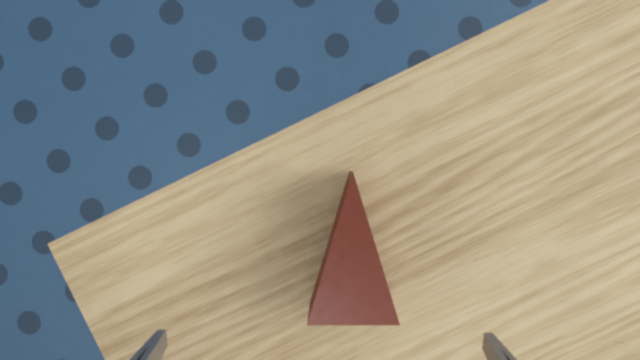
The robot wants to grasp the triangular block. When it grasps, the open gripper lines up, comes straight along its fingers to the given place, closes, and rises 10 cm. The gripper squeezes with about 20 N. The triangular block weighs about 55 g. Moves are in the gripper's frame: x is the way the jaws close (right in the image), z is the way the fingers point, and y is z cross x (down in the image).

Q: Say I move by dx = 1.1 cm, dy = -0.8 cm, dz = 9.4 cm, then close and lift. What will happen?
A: It's held firmly, and lifts cleanly.

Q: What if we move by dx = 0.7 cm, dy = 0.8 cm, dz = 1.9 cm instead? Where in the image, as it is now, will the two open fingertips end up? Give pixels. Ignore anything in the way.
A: (206, 325) and (485, 327)
